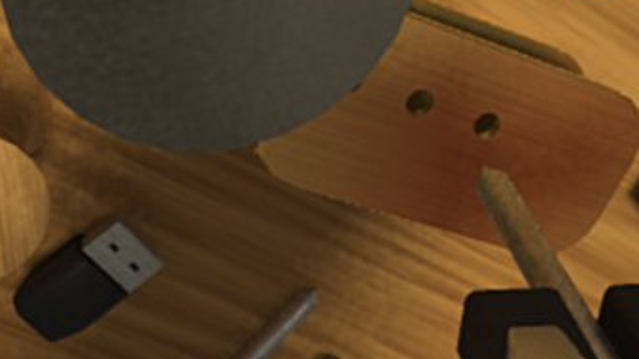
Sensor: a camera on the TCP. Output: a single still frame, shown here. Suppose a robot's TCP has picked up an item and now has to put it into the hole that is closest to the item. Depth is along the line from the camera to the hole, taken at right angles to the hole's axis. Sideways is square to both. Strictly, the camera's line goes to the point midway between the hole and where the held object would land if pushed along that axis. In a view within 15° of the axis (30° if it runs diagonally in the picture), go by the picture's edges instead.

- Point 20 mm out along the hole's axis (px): (478, 170)
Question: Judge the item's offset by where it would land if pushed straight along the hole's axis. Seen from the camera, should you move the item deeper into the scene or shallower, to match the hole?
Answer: Deeper
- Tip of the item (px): (484, 170)
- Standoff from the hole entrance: 24 mm
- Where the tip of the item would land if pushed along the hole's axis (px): (412, 88)
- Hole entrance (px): (419, 102)
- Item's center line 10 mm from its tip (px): (514, 222)
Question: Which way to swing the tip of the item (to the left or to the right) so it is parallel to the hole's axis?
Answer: Left
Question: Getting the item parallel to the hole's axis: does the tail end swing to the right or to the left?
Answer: Right
